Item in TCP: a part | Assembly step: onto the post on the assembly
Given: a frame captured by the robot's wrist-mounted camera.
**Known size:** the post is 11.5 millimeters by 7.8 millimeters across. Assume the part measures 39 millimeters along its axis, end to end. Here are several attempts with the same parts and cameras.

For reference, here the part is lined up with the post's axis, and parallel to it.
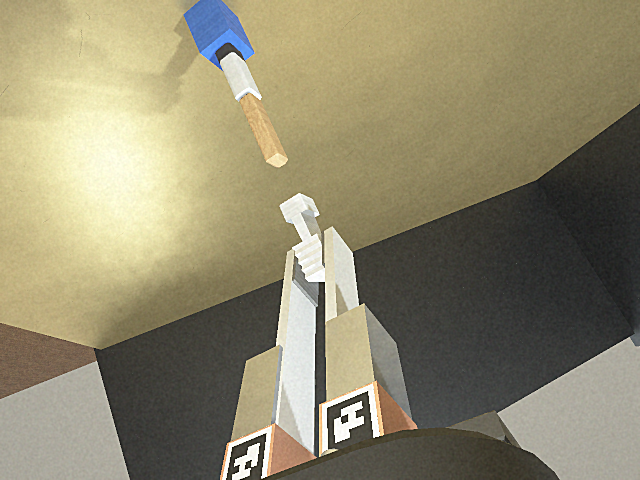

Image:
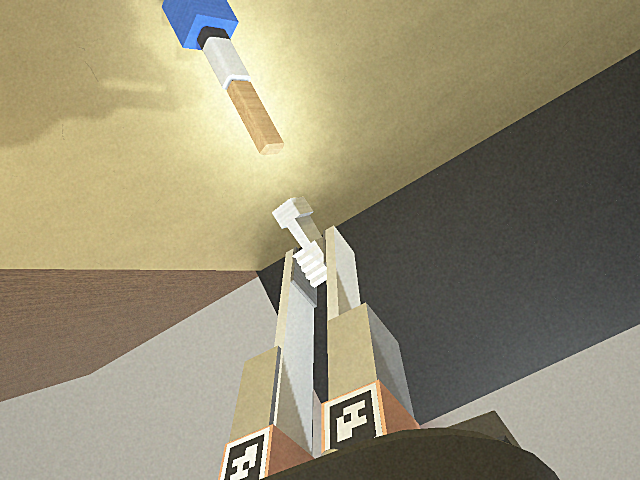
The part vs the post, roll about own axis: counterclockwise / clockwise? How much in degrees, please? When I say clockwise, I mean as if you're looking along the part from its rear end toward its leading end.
Clockwise, 21°
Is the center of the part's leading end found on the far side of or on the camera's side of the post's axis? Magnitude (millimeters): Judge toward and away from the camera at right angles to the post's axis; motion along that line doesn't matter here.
Far side, 3.1 mm
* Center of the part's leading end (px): (287, 204)

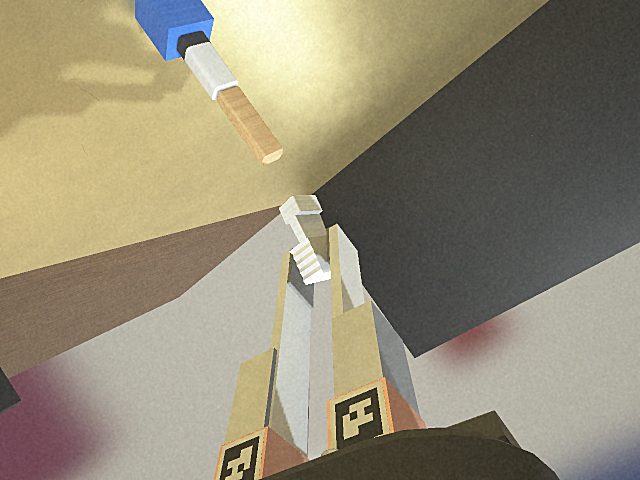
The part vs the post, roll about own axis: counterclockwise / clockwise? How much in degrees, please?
Clockwise, 21°
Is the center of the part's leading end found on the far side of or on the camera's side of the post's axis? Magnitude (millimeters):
Far side, 3.7 mm
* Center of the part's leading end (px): (297, 201)
